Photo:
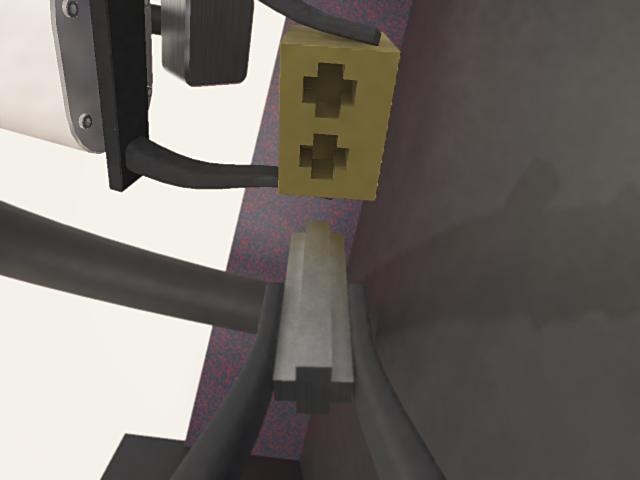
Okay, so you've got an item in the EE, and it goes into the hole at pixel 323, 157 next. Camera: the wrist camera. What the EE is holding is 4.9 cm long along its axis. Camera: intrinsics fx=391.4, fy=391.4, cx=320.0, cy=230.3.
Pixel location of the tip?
(317, 242)
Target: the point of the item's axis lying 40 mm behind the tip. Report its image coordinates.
(314, 354)
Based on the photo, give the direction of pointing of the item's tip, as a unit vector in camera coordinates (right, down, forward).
[0.01, -0.56, 0.83]
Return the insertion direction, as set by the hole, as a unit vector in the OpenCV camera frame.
[0.01, -0.56, 0.83]
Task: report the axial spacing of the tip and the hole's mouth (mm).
29.2 mm
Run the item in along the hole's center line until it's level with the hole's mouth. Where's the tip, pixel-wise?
(318, 194)
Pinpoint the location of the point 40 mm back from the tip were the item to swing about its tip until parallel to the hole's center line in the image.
(314, 354)
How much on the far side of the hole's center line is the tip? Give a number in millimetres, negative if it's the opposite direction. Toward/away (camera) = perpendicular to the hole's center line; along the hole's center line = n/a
13.9
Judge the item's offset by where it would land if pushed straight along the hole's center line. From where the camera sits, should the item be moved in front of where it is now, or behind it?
in front
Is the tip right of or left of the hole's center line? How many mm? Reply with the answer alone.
Left, 1.5 mm
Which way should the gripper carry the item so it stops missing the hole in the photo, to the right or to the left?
It should carry it to the right.
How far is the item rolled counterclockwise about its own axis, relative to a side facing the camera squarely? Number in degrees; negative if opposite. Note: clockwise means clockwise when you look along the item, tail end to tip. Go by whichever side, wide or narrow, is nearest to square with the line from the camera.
0.1
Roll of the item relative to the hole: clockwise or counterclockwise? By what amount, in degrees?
Counterclockwise, 2.6°
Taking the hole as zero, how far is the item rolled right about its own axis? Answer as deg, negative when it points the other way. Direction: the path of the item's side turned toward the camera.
-2.6
